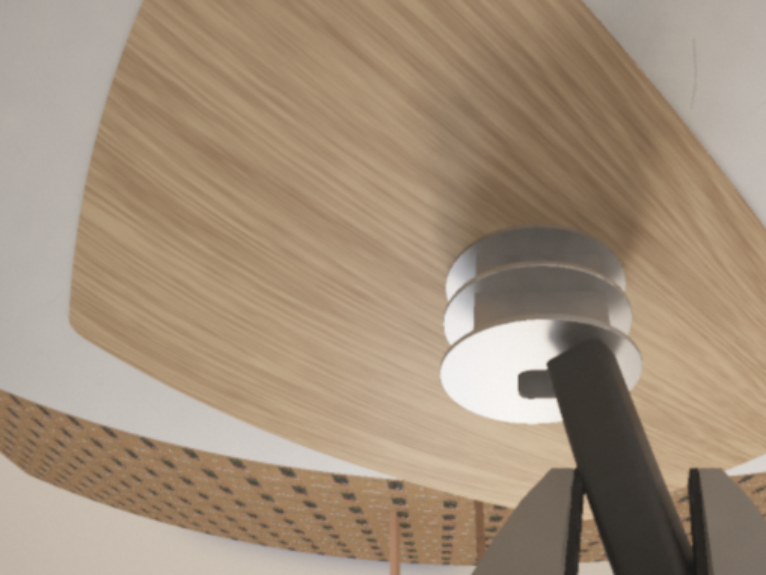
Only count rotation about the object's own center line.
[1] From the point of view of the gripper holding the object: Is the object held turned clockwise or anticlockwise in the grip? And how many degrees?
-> 19° anticlockwise
